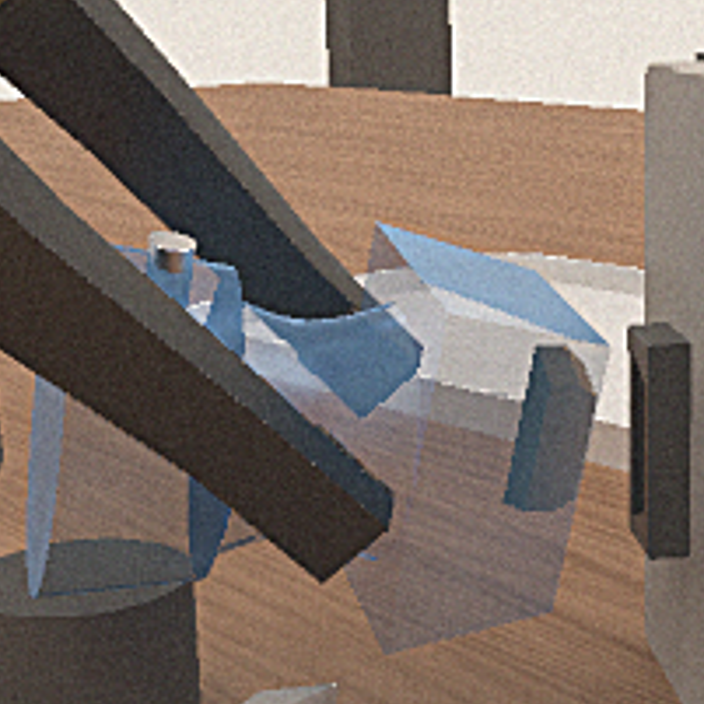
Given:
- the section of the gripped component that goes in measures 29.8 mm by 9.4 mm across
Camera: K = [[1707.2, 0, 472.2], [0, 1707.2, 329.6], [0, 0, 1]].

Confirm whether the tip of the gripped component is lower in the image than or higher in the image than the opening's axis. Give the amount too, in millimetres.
higher, 1 mm
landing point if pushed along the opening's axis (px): (645, 435)
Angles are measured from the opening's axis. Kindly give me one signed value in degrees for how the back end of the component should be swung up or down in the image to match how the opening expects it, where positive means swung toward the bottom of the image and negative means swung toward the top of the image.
+5°
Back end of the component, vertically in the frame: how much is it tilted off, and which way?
5°, up
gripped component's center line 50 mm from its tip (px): (292, 428)
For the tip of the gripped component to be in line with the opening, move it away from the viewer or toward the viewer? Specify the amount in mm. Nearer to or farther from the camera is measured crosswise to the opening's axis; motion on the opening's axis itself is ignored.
Unclear from this view: probably between 1 mm away and 14 mm away. I'd look again from closer, or from another side.
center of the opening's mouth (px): (637, 440)
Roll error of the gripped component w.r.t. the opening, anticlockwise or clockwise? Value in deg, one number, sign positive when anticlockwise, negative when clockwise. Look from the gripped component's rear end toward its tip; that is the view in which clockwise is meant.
-10
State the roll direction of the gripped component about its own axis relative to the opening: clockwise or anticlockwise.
clockwise
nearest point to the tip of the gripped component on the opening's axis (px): (572, 443)
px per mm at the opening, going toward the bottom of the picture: 5.8
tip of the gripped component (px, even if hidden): (578, 438)
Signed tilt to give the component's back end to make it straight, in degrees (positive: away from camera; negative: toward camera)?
+14°
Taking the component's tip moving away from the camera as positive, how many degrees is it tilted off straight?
14°
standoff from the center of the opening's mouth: 12 mm
